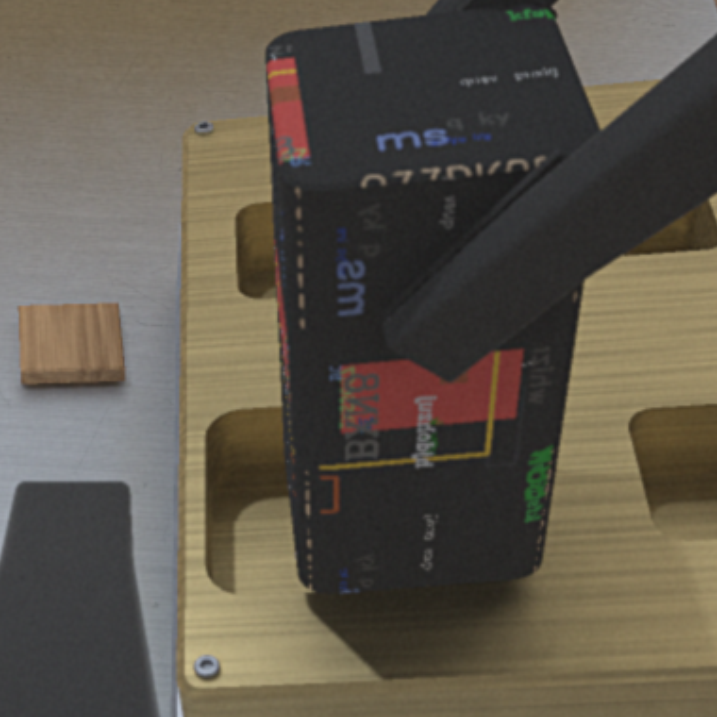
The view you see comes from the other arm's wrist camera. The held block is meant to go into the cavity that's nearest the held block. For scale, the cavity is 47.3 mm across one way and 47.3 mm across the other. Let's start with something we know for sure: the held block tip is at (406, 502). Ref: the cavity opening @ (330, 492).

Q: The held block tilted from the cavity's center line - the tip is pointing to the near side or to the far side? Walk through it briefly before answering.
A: If it were straight, the held block would be seen about 42° from end-on
It's seen about 45° from end-on
Its back end leans 45 - 42 = 3° to the far side, so its tip points to the near side
Answer: Near side
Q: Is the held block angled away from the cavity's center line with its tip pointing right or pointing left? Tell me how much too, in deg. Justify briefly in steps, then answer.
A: Tip at (406, 502)
50 mm back along its center line: (416, 276)
If it were straight, that would be at (416, 287)
The difference has a component of 0.5 px left
At about 6.58 px/mm, that's 0.5 / 6.58 = 0.1 mm
Its back end leans asin(0.1 / 50) = 0° that way
Answer: 0 deg
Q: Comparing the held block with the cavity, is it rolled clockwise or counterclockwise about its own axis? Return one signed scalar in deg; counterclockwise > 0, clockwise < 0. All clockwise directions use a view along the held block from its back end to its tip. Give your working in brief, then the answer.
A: Across its tip, its midline runs from (293, 511) to (521, 492)
Matched to the cavity, that would run from (293, 508) to (522, 495)
So it's rolled about 2° counterclockwise
Answer: 2
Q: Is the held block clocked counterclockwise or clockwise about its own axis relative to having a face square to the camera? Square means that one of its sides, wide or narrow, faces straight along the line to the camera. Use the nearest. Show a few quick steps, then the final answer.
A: Across its tip, its midline runs from (293, 511) to (521, 492)
Square to the camera, that would run from (293, 499) to (523, 505)
So it's rolled about 9° counterclockwise
Answer: Counterclockwise
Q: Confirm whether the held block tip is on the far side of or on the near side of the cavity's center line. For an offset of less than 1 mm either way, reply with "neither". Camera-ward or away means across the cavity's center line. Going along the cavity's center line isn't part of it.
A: Near side
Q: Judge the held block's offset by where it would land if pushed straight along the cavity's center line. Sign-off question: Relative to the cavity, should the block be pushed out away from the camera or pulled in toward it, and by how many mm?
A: Out away from the camera, 5.5 mm
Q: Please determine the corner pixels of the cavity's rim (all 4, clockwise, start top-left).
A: (204, 411), (445, 395), (473, 584), (205, 597)
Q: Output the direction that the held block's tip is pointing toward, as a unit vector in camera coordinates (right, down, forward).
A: [0.13, 0.65, 0.75]
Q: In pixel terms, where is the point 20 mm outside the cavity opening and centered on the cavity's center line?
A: (329, 416)
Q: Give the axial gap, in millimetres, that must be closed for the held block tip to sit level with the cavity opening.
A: 3.5 mm
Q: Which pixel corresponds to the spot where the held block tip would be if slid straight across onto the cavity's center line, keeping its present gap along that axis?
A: (330, 479)
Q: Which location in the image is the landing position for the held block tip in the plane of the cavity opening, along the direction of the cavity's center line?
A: (406, 514)
